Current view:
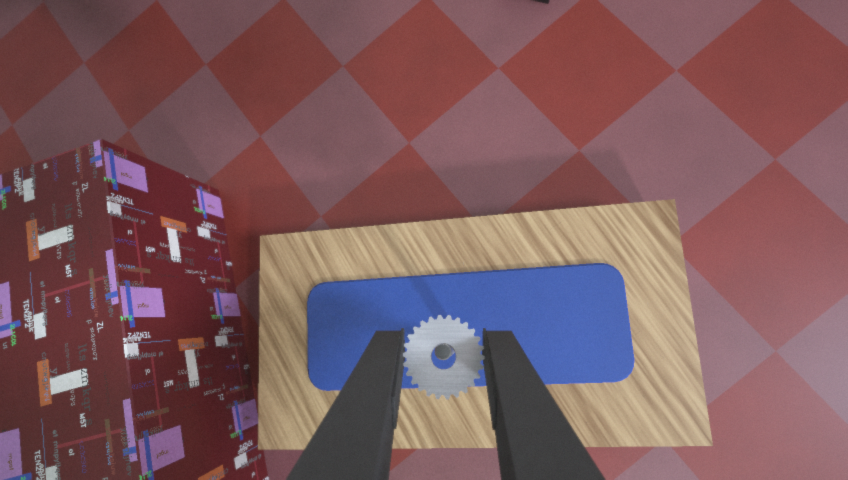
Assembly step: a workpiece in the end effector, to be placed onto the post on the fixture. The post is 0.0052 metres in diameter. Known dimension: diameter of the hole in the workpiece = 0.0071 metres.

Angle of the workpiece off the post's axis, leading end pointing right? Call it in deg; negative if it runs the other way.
-7
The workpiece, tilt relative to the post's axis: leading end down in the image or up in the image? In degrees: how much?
Down, 6 degrees
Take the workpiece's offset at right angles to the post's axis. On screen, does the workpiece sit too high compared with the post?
No
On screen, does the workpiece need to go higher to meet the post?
Yes
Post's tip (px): [442, 351]
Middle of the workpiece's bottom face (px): [443, 356]
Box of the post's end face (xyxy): [435, 344, 449, 358]
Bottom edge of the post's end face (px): [442, 358]
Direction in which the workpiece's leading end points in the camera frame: [0.04, 0.27, 0.96]
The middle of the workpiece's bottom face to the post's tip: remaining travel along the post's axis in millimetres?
Unclear when looking along the axis: probably 0 to 13 mm. A look from the side would help.
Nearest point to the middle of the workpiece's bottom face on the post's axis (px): [441, 352]
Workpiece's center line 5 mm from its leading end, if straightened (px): [441, 358]
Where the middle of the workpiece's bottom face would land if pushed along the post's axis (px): [445, 355]
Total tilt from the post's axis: 10 degrees
